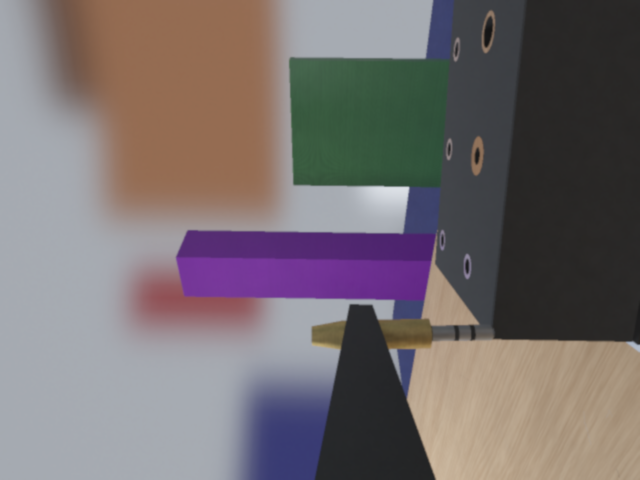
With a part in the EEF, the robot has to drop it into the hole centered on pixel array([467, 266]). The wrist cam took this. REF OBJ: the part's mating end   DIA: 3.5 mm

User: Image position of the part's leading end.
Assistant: (492, 332)
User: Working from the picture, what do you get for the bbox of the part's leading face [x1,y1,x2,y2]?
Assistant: [491, 326, 494, 337]
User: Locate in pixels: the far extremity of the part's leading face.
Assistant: (491, 331)
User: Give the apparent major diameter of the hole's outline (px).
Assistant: 16 px
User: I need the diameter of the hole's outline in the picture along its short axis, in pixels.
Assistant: 5 px
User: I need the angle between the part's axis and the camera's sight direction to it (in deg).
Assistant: 74°
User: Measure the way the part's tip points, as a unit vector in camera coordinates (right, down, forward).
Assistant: [1.00, -0.03, -0.06]
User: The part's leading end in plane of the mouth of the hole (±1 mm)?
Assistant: yes
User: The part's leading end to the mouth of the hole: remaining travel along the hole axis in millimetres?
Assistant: 0 mm
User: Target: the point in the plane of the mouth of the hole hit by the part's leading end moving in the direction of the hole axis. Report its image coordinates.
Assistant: (493, 332)
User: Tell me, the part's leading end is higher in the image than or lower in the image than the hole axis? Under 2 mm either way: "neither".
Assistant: lower
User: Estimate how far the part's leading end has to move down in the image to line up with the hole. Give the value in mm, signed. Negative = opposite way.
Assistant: -16
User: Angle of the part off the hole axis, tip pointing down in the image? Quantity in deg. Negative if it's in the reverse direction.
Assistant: -2
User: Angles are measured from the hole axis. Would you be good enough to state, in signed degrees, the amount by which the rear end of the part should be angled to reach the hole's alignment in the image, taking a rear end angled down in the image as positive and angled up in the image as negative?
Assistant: -2°
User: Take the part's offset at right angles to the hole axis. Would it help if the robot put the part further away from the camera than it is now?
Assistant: Yes
